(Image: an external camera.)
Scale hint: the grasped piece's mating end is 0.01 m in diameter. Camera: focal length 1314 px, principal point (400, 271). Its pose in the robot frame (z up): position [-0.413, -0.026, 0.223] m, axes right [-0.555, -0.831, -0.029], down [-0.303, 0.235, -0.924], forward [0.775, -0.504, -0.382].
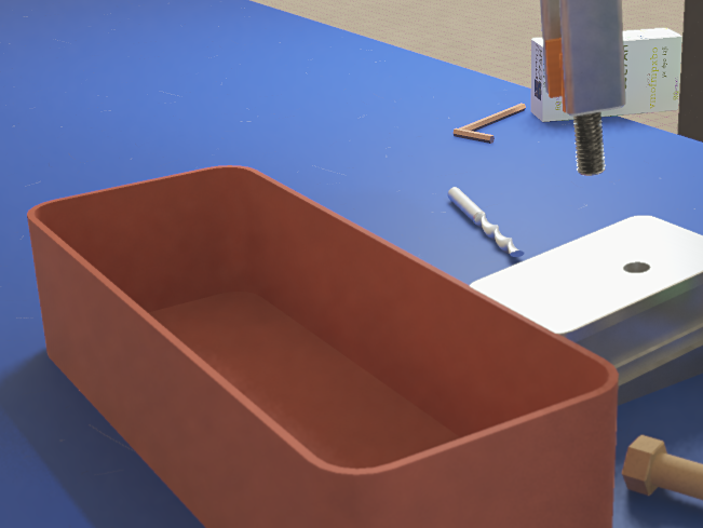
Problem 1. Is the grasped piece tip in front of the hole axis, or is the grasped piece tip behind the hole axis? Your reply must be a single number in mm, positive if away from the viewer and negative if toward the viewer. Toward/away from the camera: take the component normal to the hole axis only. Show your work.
Tip at (591, 170), hole at (636, 267)
Gap along the axis ≈ 40.3 mm
Pushed straight in, it lands at (596, 273)
Its miss has a component of 4.4 px toward the viewer
Scale that way ≈ 1.21 px/mm
Offset = 4.4 / 1.21 = 3.6 mm
Final answer: -3.6

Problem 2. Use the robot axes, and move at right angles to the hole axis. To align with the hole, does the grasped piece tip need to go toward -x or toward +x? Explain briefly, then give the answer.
Move to the right ≈ 14.4 mm, along [-0.66, -0.75, 0.07]
Move away from the viewer ≈ 3.7 mm, along [0.75, -0.66, 0.07]
x: 14.4 × -0.66 + 3.7 × 0.75 = -6.7 mm
Final answer: -x

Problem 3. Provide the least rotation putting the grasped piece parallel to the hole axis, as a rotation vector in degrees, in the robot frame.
[1, -1, 0]

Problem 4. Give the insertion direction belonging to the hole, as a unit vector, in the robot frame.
[0.00, -0.10, -1.00]

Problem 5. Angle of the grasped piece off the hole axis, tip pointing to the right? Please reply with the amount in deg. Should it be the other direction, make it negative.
1

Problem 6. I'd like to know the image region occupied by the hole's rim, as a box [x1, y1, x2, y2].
[622, 261, 650, 273]

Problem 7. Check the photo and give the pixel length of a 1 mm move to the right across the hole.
2.8
